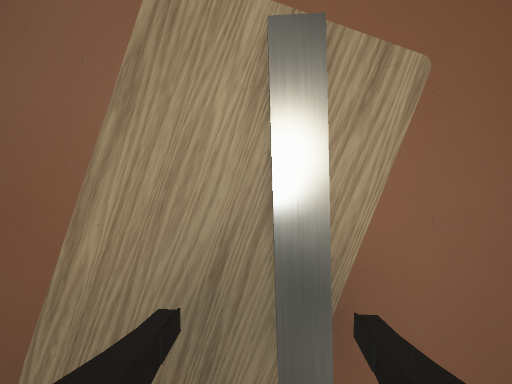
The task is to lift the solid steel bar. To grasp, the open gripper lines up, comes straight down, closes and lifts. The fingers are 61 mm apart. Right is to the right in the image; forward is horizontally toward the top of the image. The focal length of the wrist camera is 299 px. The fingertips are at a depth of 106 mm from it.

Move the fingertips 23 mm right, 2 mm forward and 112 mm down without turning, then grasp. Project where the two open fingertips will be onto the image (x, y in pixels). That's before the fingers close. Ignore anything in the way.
(257, 242) and (341, 244)

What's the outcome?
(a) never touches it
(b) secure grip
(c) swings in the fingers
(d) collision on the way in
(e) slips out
c
